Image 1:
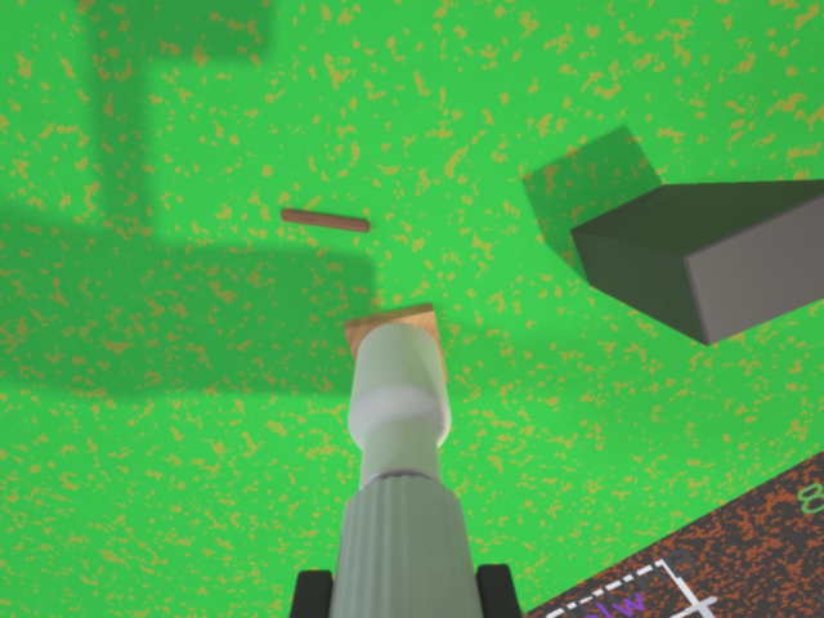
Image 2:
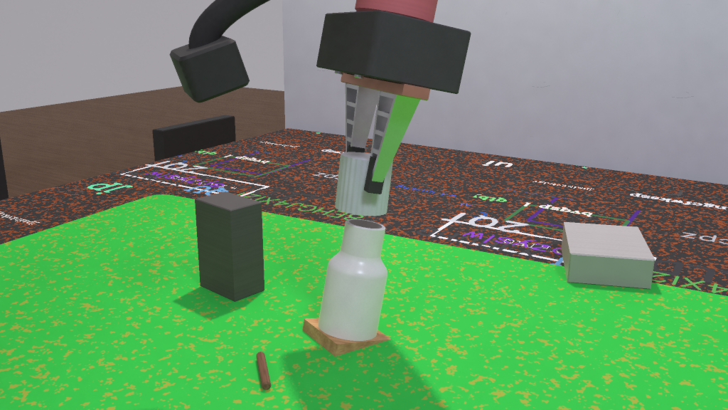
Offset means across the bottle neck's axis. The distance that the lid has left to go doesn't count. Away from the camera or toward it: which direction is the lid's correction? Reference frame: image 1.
Away from the camera.
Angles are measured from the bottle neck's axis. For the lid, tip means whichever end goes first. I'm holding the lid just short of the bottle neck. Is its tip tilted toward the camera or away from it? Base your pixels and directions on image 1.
Away from the camera.
